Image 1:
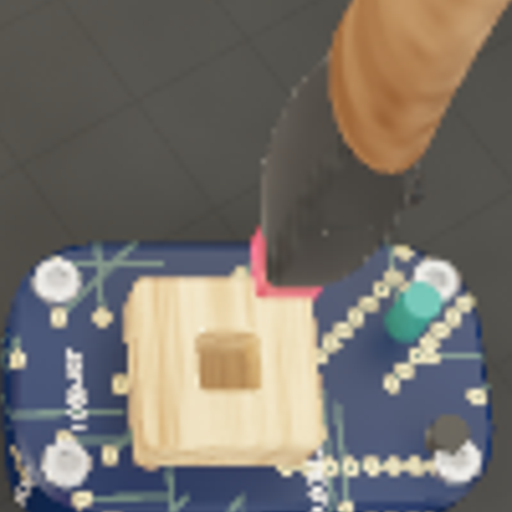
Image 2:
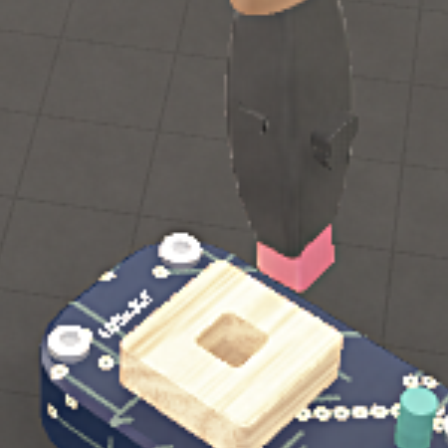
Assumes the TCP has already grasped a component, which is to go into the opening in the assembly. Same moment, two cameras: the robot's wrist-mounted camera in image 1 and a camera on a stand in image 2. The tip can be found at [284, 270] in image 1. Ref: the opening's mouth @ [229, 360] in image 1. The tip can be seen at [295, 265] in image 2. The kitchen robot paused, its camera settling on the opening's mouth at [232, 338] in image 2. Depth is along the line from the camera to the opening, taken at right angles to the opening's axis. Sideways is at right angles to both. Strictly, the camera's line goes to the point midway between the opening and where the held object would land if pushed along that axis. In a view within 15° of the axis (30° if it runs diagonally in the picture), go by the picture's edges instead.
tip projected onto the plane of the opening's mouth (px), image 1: [260, 310]
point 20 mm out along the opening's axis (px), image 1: [272, 289]
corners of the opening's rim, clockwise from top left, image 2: [191, 339], [227, 308], [273, 337], [236, 369]
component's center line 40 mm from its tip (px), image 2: [286, 11]
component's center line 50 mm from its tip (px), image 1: [398, 55]

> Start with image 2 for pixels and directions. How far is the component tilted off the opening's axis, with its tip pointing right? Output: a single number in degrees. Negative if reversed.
+6

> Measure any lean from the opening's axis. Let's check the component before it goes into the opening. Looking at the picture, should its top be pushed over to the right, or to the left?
Right
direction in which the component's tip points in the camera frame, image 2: [0.11, 0.72, 0.69]

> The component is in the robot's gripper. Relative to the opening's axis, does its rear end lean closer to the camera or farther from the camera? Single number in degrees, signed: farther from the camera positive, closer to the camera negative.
-1
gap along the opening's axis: 11.1 mm
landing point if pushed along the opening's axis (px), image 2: [288, 328]
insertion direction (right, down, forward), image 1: [-0.08, 0.30, 0.95]

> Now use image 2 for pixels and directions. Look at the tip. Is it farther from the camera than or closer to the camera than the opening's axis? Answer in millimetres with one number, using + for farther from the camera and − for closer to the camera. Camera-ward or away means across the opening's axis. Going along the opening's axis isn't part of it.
+2.8
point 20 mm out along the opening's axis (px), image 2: [243, 223]
